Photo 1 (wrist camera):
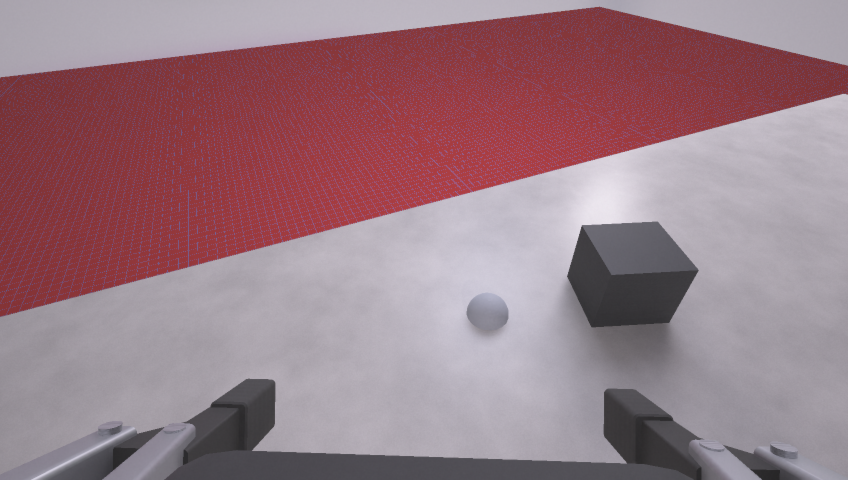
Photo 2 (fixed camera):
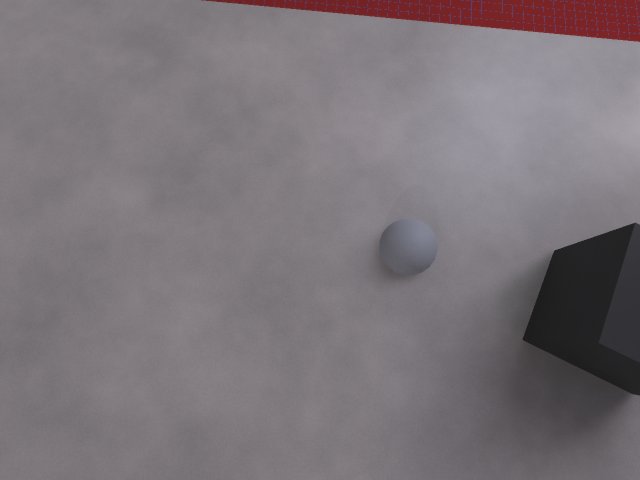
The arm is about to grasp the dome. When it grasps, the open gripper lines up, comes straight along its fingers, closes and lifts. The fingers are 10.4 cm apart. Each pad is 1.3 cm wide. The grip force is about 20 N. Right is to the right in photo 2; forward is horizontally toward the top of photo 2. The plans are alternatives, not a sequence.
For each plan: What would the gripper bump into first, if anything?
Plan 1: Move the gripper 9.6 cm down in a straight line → Nothing
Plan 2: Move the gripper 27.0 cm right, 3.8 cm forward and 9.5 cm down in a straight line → The block
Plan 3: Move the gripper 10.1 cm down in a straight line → Nothing
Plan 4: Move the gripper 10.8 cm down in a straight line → Nothing
